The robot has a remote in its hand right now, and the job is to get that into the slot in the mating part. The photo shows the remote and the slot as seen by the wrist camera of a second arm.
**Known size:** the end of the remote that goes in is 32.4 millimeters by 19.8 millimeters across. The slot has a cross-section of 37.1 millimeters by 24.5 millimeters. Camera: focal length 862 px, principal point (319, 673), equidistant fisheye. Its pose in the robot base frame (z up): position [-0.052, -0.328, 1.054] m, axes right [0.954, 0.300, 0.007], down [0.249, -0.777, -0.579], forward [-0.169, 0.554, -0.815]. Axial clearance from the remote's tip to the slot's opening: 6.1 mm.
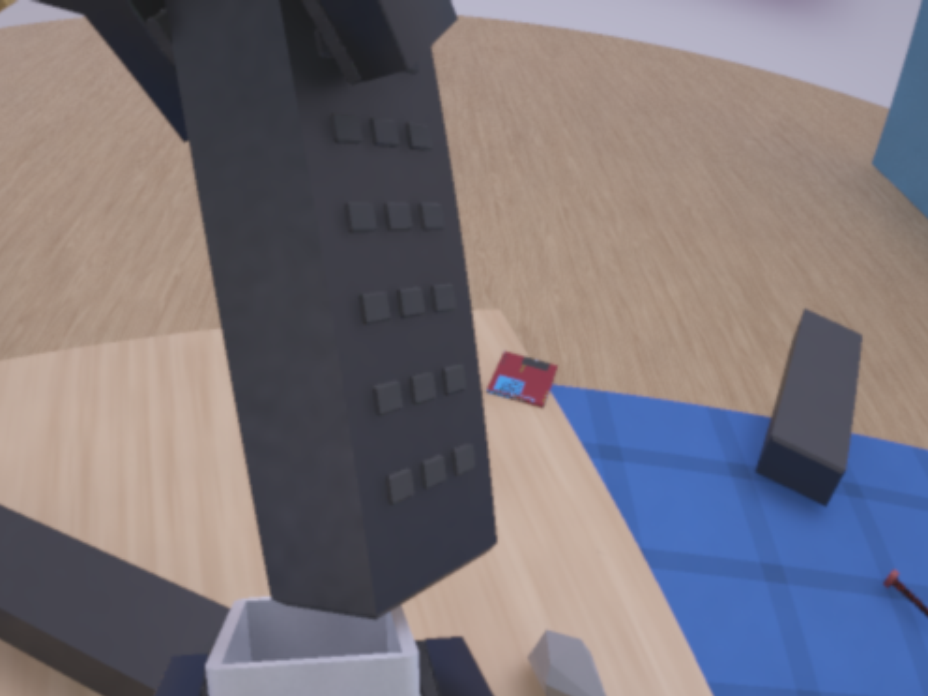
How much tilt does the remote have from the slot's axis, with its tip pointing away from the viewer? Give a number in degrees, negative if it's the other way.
6.6
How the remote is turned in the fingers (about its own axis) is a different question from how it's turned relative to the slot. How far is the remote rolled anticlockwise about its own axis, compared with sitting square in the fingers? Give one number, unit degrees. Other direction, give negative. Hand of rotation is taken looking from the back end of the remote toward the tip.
-3.8
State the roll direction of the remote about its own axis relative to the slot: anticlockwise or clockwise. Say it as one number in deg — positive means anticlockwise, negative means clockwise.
-41.1
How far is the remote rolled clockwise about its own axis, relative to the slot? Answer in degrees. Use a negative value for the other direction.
41.1
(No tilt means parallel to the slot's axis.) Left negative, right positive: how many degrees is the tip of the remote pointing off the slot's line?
4.6°
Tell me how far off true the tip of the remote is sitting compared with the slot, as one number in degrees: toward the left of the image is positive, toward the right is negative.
-4.6°
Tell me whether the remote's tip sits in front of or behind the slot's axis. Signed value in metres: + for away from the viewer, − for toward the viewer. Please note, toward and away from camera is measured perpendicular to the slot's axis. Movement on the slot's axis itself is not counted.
0.0010
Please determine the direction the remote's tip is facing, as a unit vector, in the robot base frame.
[0.30, -0.42, -0.85]
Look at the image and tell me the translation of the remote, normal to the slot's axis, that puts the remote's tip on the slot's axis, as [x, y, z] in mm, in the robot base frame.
[-11.4, -4.8, -0.4]
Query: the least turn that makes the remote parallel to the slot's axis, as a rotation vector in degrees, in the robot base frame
[-7, 1, -3]
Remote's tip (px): (390, 578)
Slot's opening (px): (313, 623)
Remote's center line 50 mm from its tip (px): (342, 248)
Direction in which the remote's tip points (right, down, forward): [0.15, 0.90, 0.41]
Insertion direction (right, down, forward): [0.07, 0.95, 0.31]
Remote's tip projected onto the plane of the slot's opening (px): (392, 616)
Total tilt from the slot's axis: 8.0°
